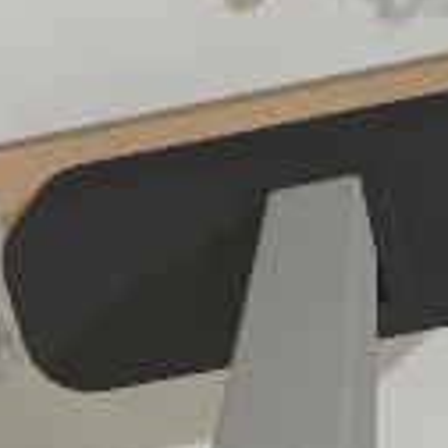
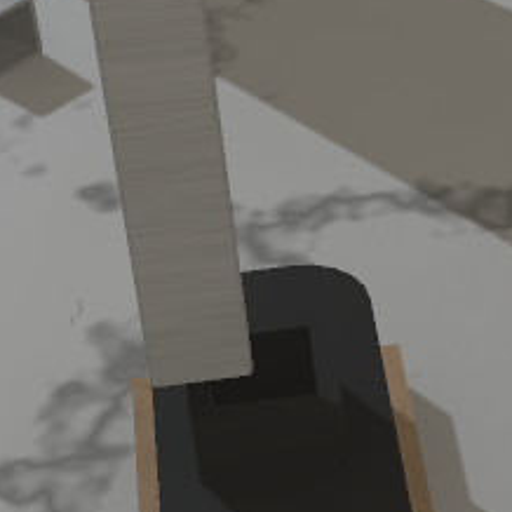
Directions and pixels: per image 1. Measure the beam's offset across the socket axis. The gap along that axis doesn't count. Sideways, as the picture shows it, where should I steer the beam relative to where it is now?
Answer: Further right
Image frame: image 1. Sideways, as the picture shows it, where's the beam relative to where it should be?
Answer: Too far left
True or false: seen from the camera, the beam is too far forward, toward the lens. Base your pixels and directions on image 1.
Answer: True
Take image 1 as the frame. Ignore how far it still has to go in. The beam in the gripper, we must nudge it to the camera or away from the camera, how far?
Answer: Away from the camera, 8.3 mm.
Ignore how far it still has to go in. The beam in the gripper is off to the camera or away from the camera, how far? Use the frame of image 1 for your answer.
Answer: To the camera, 8.3 mm.
